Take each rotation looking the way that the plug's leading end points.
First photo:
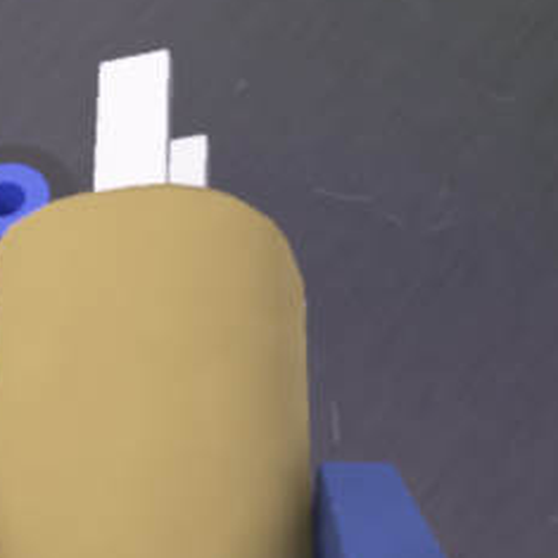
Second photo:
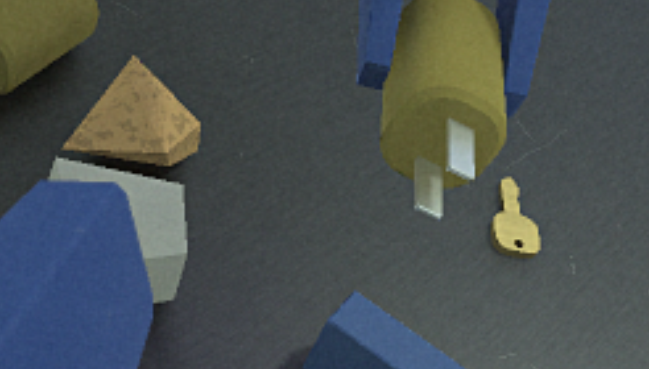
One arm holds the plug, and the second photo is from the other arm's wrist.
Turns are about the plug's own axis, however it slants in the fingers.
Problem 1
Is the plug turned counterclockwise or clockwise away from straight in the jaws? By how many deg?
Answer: Counterclockwise, 18°
